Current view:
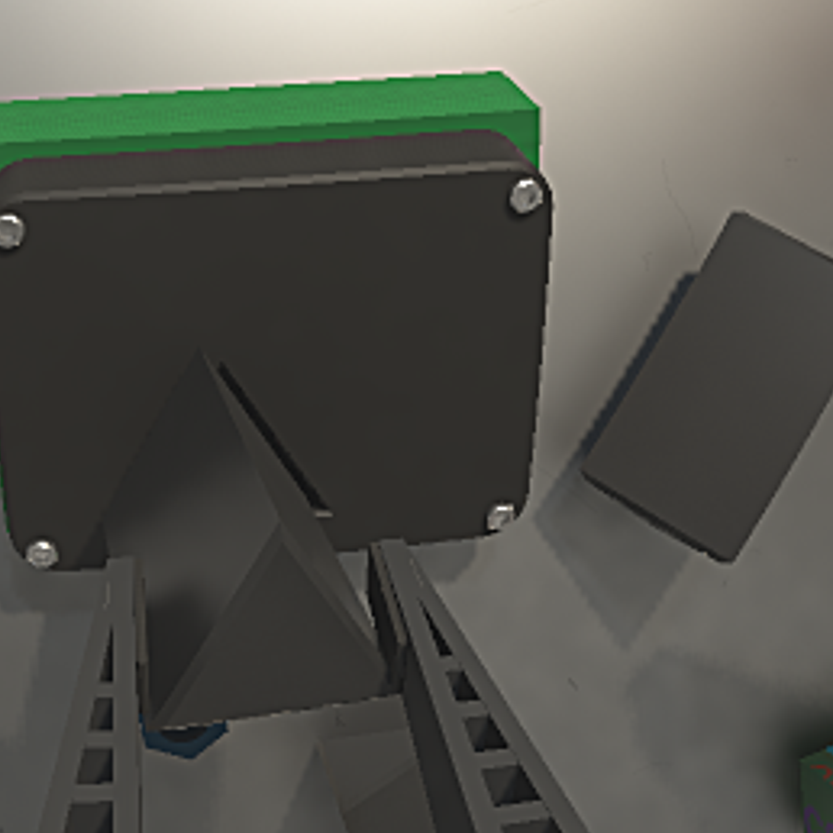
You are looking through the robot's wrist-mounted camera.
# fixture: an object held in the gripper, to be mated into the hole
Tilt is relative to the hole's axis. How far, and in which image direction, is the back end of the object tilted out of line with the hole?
7° to the right
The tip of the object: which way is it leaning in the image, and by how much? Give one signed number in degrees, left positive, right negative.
7°
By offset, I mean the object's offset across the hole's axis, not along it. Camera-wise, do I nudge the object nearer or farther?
farther
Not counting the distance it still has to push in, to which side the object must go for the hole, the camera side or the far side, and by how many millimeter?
To the far side, 8.4 mm.
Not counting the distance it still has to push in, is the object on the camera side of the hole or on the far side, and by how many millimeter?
On the camera side, 8.4 mm.
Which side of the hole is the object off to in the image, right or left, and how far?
Left, 3.4 mm
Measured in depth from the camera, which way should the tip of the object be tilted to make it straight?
Toward the camera
